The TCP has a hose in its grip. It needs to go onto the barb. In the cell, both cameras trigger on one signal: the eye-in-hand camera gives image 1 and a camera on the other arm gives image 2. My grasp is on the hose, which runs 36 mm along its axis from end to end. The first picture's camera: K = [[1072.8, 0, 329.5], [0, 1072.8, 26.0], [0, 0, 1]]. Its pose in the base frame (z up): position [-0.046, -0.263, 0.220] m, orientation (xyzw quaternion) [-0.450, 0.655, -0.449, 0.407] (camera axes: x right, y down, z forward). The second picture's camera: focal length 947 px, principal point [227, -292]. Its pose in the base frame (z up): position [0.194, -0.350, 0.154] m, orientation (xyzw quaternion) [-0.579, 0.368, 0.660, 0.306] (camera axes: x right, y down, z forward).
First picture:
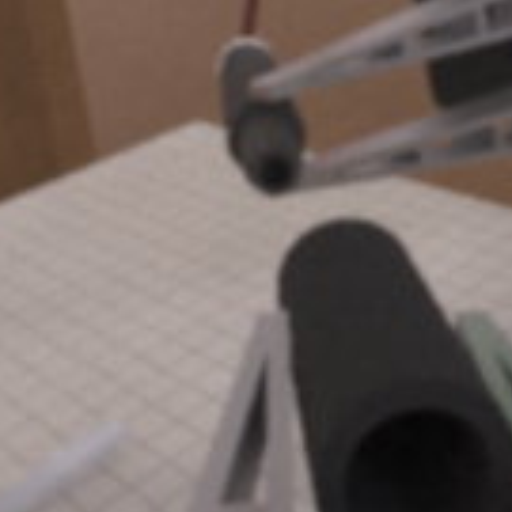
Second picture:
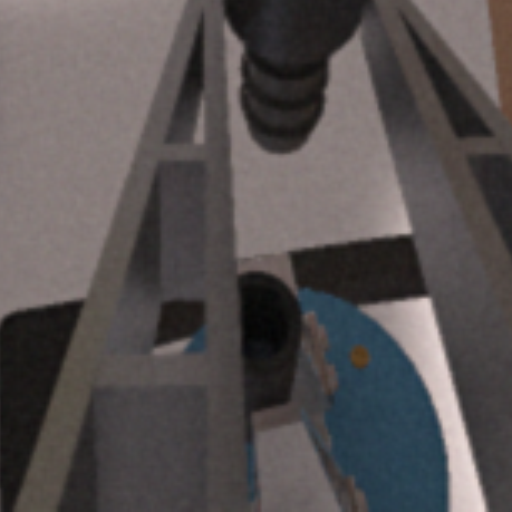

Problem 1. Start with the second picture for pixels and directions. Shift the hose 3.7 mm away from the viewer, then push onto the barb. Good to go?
Yes. It's already straight, so go ahead.
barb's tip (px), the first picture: [275, 172]
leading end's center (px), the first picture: [345, 285]
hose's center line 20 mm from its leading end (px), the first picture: [379, 372]
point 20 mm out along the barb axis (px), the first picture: [285, 209]
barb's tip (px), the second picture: [279, 122]
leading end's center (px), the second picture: [257, 321]
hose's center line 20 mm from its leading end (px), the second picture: [253, 364]
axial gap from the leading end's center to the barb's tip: 52.9 mm
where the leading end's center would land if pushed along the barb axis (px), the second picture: [273, 154]
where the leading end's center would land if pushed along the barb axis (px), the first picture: [299, 161]
